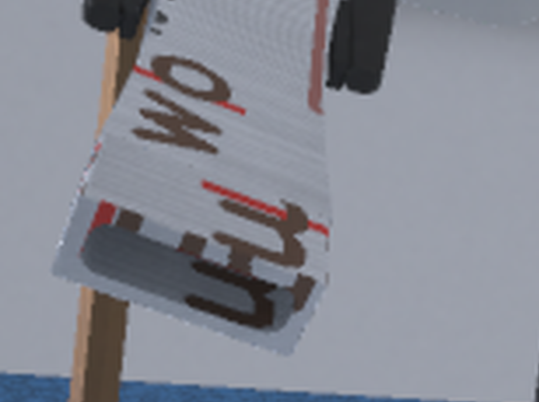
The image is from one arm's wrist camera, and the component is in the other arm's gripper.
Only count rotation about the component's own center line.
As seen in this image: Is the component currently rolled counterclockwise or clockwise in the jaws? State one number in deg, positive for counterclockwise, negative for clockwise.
-9.7

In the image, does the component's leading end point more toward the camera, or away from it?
toward

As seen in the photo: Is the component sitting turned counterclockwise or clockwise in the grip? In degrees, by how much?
9.7 degrees clockwise

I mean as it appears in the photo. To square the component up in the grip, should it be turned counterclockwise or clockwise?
counterclockwise
